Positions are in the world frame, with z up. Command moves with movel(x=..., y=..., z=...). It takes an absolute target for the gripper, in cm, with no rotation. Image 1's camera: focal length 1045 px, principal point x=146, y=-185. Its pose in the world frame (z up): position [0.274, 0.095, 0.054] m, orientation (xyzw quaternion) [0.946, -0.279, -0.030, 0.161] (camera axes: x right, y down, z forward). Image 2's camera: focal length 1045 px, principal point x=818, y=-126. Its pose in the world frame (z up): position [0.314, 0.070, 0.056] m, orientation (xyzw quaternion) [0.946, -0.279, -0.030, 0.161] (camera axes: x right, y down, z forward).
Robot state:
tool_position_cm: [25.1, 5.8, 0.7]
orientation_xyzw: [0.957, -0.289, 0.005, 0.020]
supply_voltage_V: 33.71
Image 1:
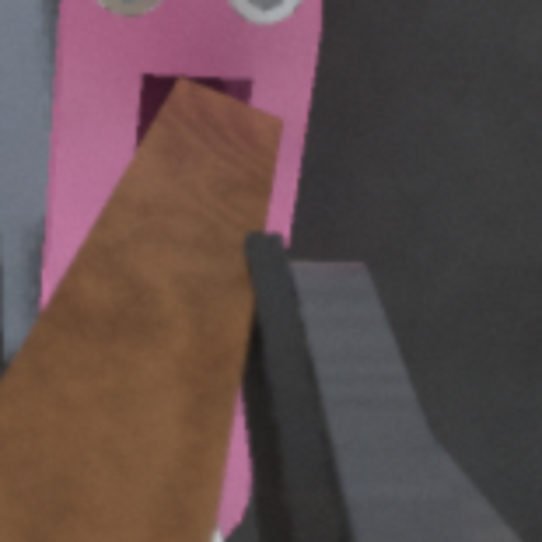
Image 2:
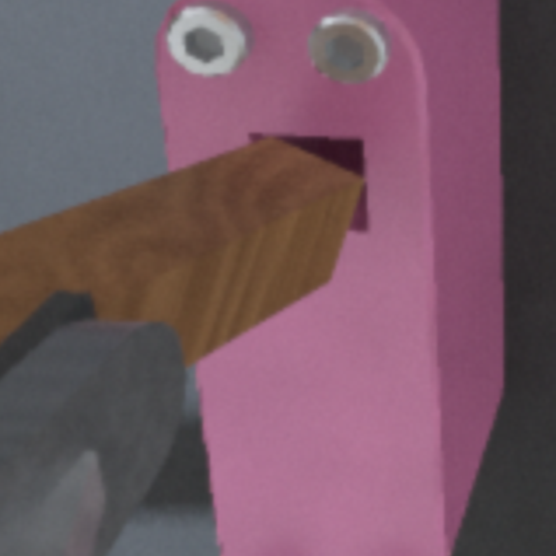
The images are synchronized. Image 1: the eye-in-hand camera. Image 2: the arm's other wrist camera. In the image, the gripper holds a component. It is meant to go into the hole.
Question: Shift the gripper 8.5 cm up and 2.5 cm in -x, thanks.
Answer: movel(x=22.6, y=5.8, z=9.2)

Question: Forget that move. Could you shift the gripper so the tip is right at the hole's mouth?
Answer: movel(x=24.9, y=5.8, z=0.2)
